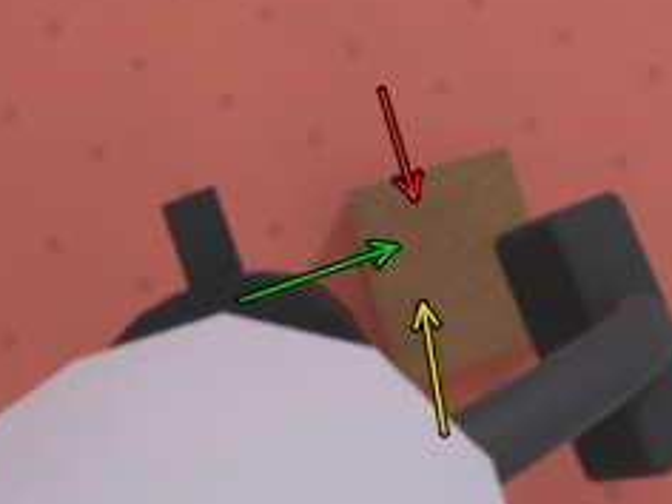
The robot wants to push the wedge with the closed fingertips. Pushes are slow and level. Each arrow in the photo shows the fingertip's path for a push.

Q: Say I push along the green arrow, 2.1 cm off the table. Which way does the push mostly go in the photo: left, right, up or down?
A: right

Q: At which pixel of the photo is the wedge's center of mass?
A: (433, 267)

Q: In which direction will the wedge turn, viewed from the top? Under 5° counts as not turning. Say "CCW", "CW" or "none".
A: CW
